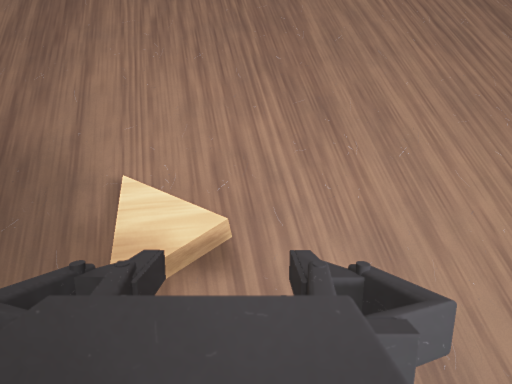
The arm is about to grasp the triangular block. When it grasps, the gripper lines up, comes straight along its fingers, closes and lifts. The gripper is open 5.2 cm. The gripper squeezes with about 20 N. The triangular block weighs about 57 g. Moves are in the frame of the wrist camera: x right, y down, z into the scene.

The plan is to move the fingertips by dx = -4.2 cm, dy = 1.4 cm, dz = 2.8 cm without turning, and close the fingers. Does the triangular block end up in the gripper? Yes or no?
No

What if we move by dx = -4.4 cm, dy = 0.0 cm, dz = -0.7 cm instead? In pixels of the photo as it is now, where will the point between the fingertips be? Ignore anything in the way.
(113, 269)

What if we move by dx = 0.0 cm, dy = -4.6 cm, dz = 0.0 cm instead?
(227, 155)

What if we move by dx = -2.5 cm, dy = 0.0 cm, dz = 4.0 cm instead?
(192, 244)

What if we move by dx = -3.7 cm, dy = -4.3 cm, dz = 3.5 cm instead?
(167, 169)
